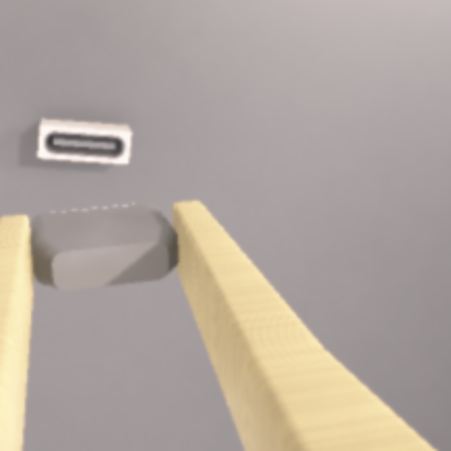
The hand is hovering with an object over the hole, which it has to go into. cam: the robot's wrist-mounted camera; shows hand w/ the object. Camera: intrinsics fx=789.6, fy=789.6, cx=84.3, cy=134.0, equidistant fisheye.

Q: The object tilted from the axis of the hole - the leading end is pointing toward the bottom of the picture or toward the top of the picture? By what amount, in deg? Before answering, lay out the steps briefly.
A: Leading end at [91, 220]
30 mm back along its center line: [110, 264]
If it were straight, that would be at [98, 275]
The difference has a component of 10.7 px toward the top of the picture
At about 5.4 px/mm, that's 10.7 / 5.4 = 2.0 mm
Its tail end leans asin(2.0 / 30) = 4° that way, so its leading end points toward the bottom of the picture
Answer: 4° down
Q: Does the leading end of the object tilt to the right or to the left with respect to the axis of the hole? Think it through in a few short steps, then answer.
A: Leading end at [91, 220]
30 mm back along its center line: [110, 264]
If it were straight, that would be at [98, 275]
The difference has a component of 11.7 px to the right
At about 5.84 px/mm, that's 11.7 / 5.84 = 2.0 mm
Its tail end leans asin(2.0 / 30) = 4° that way, so its leading end points to the left
Answer: Left
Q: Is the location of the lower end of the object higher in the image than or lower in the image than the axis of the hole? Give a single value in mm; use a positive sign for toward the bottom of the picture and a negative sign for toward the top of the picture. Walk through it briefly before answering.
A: Leading end at [91, 220], hole at [84, 144]
Gap along the axis ≈ 69.6 mm
Pushed straight in, it lands at [81, 145]
Its miss has a component of 0.8 px toward the bottom of the picture
Scale that way ≈ 3.33 px/mm
Offset = 0.8 / 3.33 = 0.2 mm
Answer: 0.2
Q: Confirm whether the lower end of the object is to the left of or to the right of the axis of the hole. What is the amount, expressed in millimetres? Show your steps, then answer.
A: Leading end at [91, 220], hole at [84, 144]
Gap along the axis ≈ 69.6 mm
Pushed straight in, it lands at [81, 145]
Its miss has a component of 3.0 px to the left
Scale that way ≈ 3.42 px/mm
Offset = 3.0 / 3.42 = 0.9 mm
Answer: 0.9 mm left
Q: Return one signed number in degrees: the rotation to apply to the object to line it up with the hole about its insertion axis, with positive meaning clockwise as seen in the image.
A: 9
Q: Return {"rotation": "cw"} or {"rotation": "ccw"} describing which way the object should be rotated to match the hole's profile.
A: {"rotation": "cw"}
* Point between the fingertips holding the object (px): [102, 239]
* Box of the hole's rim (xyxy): [46, 133, 123, 156]
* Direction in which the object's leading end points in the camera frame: [-0.10, -0.14, 0.98]
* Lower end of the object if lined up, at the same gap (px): [95, 219]
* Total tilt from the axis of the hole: 5°
